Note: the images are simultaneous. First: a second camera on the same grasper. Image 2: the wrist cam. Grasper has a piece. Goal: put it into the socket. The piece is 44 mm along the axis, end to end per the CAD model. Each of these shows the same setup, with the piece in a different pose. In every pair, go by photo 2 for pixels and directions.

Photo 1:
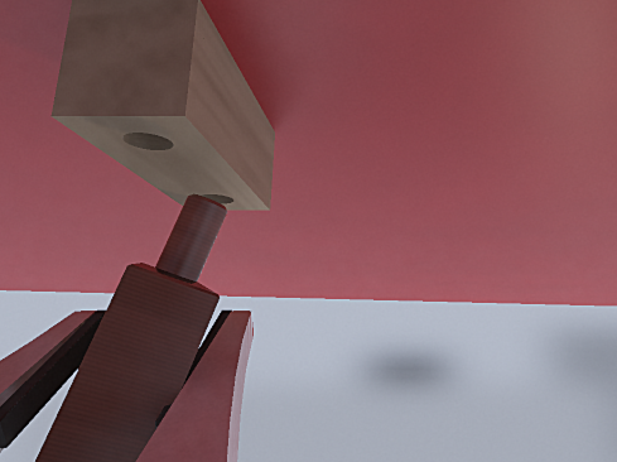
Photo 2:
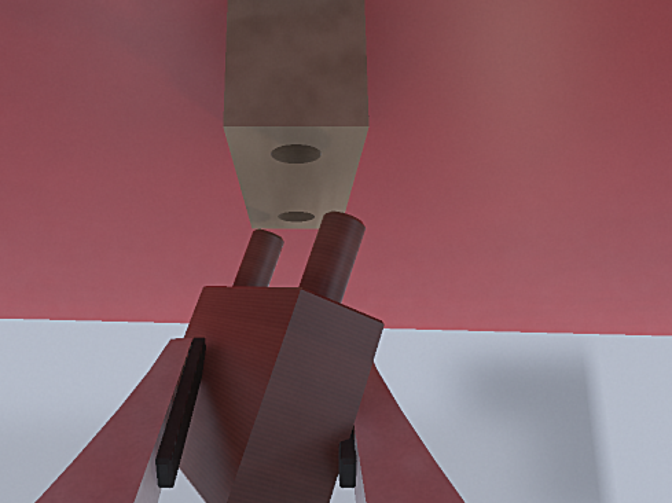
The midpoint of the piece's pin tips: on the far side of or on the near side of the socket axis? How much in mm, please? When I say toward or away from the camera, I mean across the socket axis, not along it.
far side, 6.1 mm
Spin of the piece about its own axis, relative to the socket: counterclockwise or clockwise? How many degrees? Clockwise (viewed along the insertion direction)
clockwise, 25°
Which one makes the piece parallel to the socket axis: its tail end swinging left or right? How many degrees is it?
right, 19°
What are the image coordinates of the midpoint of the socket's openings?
x=296, y=190
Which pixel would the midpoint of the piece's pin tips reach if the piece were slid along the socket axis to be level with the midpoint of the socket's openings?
x=302, y=201

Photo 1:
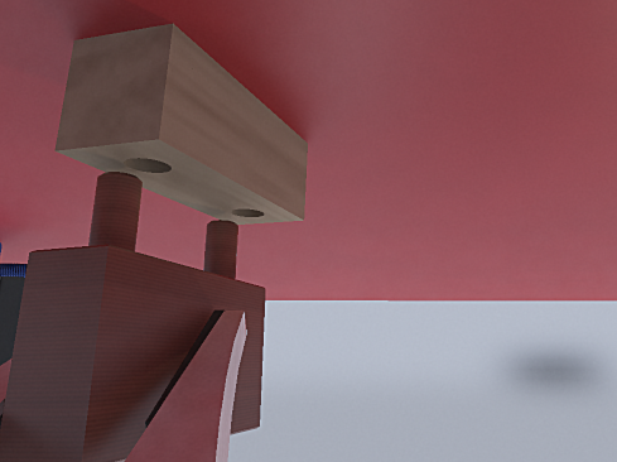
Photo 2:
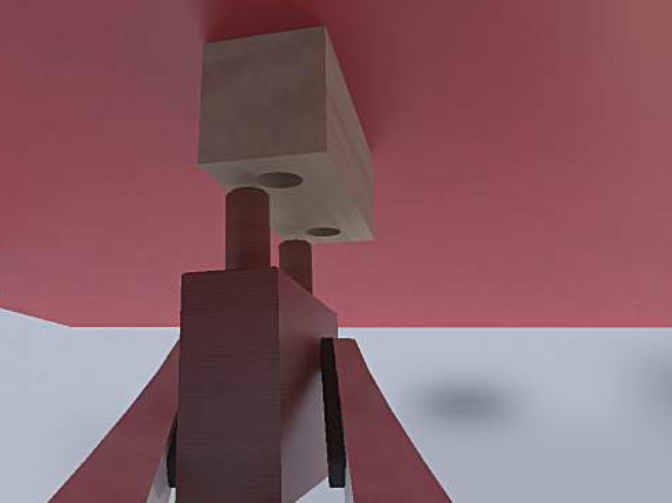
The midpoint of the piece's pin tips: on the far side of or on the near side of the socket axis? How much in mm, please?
far side, 1.2 mm
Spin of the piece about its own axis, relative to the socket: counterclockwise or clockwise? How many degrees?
clockwise, 2°
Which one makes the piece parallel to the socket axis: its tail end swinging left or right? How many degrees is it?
left, 1°
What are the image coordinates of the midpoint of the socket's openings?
x=304, y=210
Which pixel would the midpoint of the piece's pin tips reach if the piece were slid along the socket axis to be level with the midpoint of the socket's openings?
x=274, y=211

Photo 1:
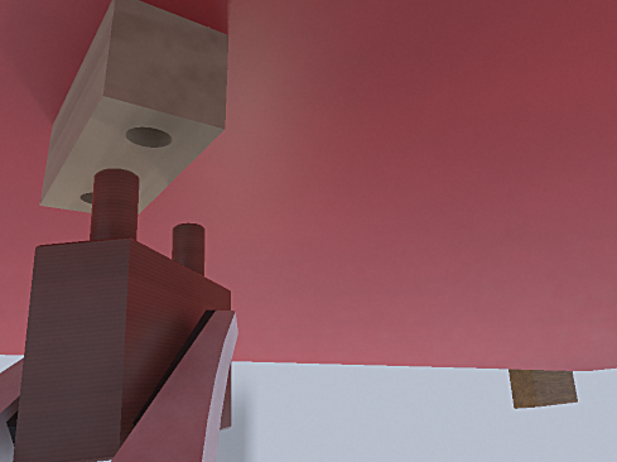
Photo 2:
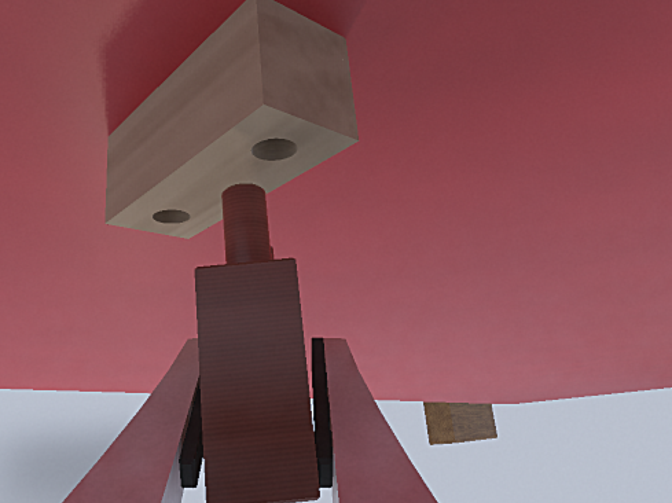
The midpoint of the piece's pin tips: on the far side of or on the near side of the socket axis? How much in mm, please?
far side, 4.6 mm
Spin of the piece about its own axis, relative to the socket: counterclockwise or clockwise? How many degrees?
counterclockwise, 41°
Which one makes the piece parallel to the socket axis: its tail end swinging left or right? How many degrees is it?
left, 1°
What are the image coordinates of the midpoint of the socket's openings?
x=217, y=187
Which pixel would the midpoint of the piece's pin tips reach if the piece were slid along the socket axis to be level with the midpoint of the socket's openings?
x=249, y=196

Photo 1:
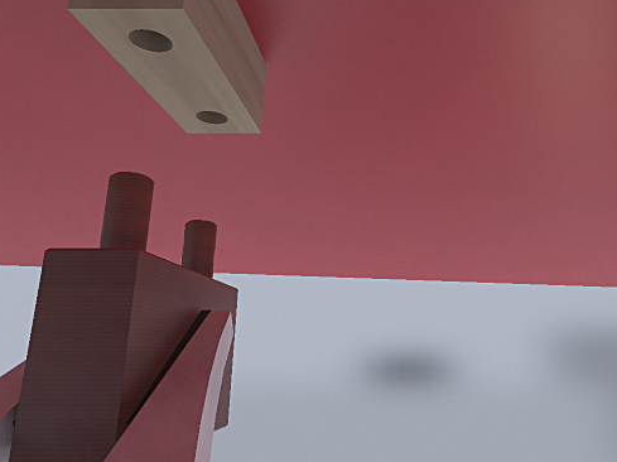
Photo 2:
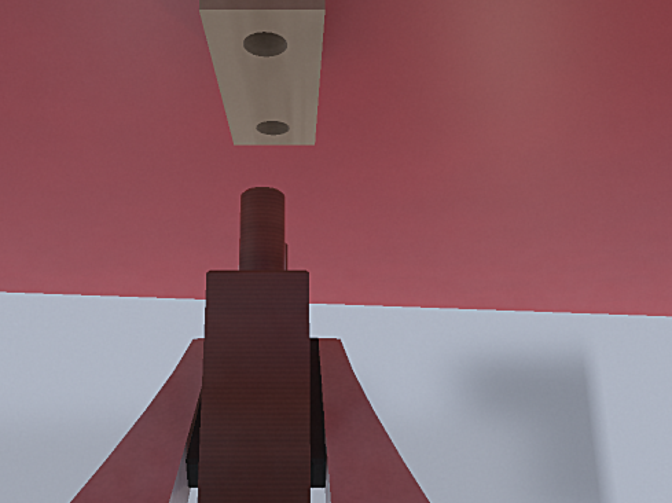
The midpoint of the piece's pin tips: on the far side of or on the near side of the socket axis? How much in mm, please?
0.0 mm
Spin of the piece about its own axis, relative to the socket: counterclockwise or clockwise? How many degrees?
0°
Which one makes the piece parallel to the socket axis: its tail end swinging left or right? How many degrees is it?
0°
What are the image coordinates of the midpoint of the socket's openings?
x=269, y=92
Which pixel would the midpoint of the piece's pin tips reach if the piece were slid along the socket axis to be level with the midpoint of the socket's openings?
x=269, y=92
